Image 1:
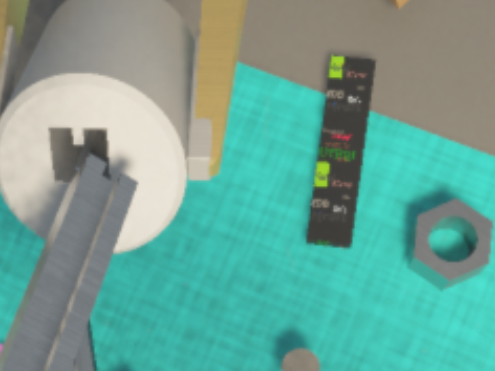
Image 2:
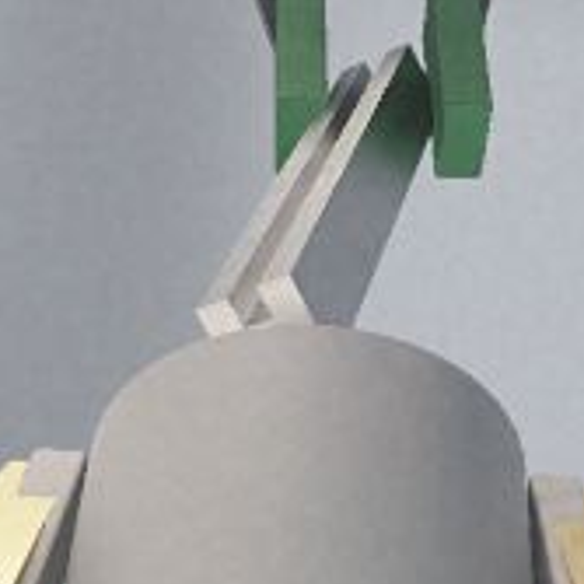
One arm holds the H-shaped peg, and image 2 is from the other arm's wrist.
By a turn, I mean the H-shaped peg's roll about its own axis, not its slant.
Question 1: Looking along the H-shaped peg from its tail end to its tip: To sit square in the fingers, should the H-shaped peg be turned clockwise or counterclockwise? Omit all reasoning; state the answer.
Counterclockwise

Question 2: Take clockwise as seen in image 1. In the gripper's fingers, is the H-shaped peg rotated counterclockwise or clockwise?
Clockwise

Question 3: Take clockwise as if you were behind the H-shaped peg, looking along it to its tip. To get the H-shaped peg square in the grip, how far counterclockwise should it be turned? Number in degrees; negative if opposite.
29

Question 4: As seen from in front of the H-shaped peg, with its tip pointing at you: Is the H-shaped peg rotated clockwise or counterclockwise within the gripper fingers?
Counterclockwise
